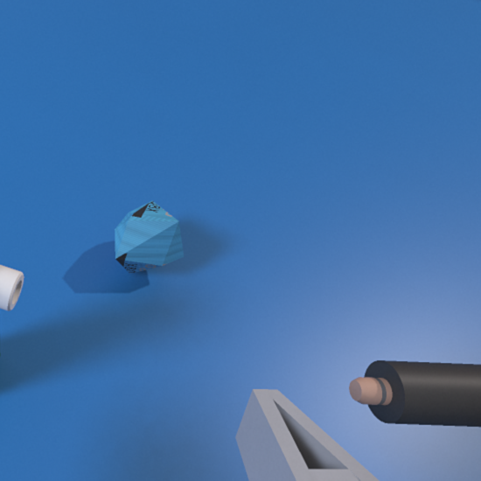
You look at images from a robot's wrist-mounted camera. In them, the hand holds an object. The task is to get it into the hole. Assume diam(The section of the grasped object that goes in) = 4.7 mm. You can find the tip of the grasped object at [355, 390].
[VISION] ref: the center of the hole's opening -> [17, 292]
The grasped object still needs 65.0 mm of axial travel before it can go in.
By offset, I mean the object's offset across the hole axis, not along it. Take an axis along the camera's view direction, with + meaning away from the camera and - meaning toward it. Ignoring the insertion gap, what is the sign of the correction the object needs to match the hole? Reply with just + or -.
+
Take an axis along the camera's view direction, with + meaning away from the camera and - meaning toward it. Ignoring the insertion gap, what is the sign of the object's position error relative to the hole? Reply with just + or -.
-
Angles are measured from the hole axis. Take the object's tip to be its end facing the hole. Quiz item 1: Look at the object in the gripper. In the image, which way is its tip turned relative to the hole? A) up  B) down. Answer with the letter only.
B
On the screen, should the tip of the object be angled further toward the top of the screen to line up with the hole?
Yes
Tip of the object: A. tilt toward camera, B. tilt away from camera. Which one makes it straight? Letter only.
B
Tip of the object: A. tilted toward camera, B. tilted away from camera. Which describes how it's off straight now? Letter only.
A
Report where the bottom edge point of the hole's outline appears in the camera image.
[12, 304]
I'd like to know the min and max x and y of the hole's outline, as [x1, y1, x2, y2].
[12, 280, 21, 304]
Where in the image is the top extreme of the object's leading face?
[355, 380]
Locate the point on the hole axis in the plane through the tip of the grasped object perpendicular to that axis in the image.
[340, 404]
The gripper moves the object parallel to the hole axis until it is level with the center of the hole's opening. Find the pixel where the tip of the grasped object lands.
[18, 276]
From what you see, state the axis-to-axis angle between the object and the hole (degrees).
20°
